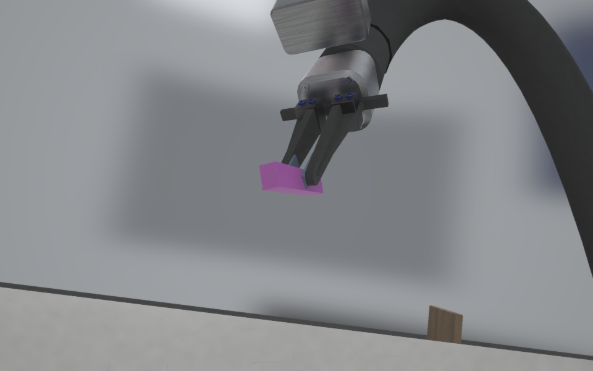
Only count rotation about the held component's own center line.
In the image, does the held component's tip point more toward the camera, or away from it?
toward

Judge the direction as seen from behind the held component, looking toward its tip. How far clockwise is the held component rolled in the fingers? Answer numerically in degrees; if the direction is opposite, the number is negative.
8

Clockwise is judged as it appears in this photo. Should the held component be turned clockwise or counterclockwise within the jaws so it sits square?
clockwise

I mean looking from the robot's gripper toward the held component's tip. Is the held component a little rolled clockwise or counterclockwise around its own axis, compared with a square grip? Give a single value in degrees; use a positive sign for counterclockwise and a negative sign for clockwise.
-8

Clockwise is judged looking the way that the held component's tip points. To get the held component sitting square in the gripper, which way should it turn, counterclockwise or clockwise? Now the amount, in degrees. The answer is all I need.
counterclockwise, 8°
